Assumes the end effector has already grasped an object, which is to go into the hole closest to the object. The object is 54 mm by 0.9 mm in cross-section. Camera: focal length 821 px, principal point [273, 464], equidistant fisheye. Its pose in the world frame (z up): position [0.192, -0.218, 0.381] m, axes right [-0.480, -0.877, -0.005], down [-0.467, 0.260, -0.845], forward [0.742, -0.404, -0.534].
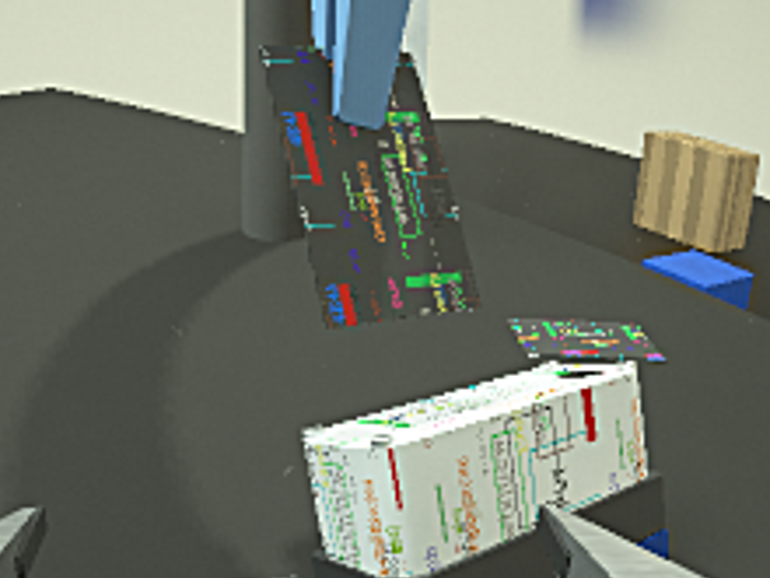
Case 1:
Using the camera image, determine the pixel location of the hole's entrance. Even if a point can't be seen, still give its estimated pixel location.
[443, 415]
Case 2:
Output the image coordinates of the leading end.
[408, 317]
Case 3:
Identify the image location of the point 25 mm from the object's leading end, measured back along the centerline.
[388, 233]
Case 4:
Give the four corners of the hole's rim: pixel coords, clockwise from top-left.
[370, 436], [506, 396], [508, 396], [373, 436]
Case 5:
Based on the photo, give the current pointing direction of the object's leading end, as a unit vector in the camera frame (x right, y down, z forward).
[0.22, 0.98, 0.02]
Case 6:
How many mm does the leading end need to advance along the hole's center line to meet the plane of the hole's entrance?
30.7 mm
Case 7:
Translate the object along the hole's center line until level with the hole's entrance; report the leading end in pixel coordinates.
[427, 422]
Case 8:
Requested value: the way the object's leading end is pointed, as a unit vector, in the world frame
[-0.54, 0.06, -0.84]
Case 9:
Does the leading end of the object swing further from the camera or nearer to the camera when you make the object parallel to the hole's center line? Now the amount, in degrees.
10 degrees further
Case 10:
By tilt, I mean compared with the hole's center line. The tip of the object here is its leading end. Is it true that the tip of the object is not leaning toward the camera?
No
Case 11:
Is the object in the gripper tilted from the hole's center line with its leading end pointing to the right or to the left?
right
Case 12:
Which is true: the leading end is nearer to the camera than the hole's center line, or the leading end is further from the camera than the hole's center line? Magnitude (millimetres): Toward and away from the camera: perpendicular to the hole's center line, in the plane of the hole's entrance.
Can't tell exactly from this view: probably between 25.0 mm nearer and 0.0 mm. I'd look again from closer, or from another side.
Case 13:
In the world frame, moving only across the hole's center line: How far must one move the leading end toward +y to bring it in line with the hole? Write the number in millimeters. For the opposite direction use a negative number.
-8.9
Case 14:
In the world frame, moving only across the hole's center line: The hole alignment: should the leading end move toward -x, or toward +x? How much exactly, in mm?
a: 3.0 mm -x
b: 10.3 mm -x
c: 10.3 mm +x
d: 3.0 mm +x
d
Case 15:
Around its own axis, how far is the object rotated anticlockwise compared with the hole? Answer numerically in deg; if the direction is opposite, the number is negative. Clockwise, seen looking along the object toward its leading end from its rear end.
0
